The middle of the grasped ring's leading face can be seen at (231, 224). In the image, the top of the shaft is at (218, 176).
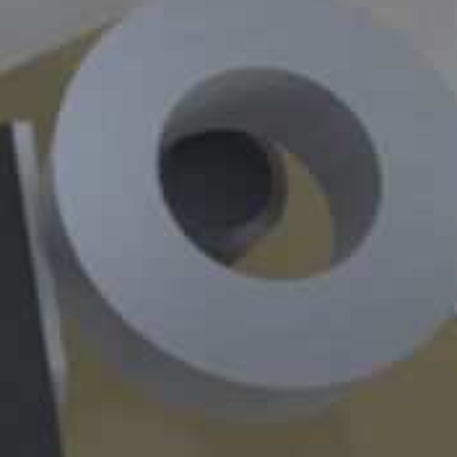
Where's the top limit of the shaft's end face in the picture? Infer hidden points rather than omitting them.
(214, 123)
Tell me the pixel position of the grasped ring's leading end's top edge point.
(214, 46)
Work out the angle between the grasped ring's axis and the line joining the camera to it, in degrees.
21 deg
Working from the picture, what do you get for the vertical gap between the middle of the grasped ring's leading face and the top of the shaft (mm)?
10 mm
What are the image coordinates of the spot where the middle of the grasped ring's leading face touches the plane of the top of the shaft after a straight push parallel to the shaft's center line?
(212, 244)
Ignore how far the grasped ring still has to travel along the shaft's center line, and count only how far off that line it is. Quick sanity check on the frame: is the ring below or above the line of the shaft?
Below
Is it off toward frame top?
No
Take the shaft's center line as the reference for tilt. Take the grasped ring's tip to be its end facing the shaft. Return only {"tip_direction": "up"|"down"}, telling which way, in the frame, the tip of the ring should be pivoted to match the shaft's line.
{"tip_direction": "up"}
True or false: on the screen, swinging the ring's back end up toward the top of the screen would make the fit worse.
True
